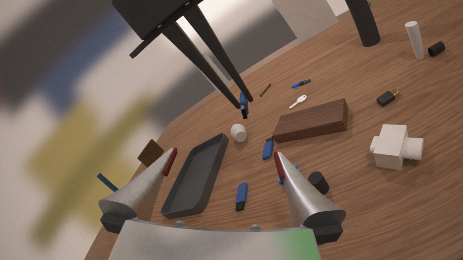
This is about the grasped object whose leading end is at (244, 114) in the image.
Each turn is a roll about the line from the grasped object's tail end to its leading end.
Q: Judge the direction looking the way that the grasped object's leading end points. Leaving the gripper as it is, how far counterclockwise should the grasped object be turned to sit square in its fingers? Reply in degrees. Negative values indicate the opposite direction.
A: -21
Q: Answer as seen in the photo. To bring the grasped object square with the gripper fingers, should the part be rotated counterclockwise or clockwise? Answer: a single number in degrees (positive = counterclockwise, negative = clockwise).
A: 21
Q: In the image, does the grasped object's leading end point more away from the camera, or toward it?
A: Toward
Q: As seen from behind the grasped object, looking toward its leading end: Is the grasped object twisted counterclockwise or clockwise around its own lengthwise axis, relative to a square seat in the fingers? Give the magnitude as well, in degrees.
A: 21 degrees counterclockwise
